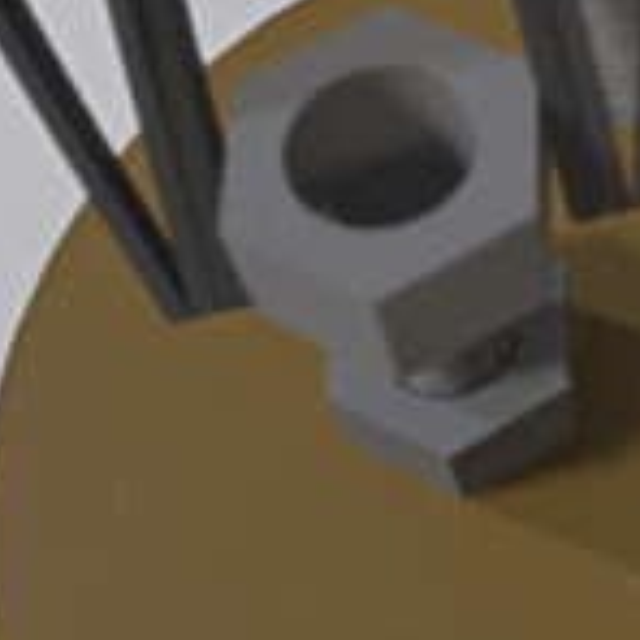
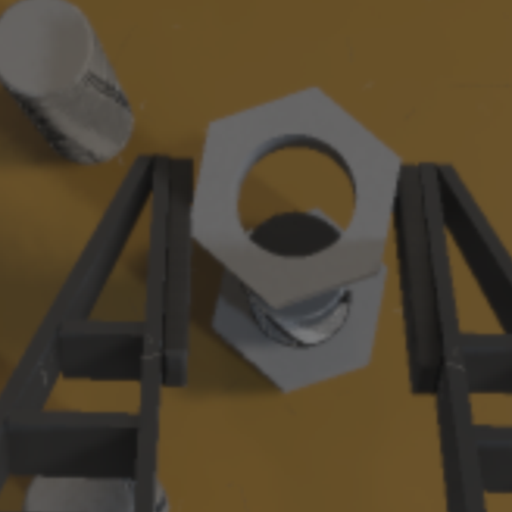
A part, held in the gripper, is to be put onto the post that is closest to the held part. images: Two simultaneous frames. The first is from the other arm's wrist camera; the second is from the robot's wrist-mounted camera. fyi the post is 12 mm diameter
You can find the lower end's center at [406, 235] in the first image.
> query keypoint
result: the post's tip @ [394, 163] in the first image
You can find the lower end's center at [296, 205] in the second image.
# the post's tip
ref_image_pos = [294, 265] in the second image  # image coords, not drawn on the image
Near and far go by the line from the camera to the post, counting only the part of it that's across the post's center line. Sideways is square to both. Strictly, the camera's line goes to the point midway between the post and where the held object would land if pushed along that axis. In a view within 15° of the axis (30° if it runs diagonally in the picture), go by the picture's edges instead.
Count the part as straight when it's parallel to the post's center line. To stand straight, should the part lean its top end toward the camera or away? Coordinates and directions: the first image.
toward
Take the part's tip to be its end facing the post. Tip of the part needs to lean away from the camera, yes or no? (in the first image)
Yes
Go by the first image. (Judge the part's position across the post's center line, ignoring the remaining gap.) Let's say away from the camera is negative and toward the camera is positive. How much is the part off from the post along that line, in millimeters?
+6.1 mm
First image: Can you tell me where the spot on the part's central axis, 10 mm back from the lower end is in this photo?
[380, 147]
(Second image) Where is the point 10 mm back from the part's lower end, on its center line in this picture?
[294, 195]
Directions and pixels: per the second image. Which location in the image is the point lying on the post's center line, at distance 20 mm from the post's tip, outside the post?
[290, 234]
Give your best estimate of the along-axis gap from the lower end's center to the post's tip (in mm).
1.0 mm
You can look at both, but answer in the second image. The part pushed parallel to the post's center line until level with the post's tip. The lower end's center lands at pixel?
[296, 207]
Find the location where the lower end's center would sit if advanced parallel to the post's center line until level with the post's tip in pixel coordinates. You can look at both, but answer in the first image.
[408, 242]
